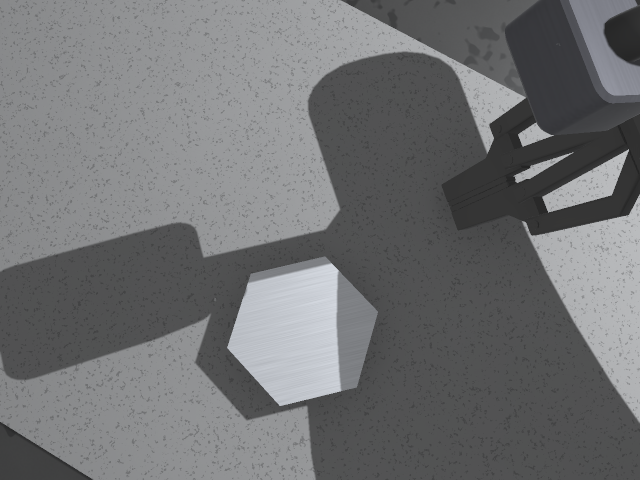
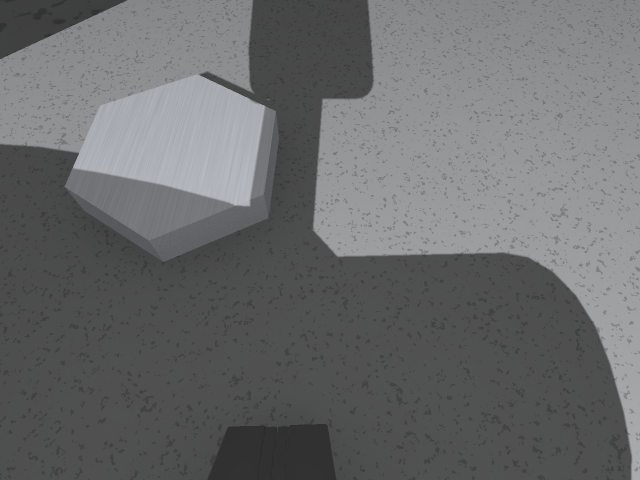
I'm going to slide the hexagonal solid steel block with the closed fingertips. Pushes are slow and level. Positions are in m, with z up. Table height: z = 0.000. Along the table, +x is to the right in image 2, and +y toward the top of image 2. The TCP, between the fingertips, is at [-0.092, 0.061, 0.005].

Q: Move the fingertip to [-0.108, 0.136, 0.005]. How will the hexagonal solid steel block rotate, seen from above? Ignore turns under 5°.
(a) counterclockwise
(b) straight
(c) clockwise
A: a

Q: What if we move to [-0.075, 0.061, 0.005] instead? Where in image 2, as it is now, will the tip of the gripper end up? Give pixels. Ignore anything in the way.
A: [350, 443]
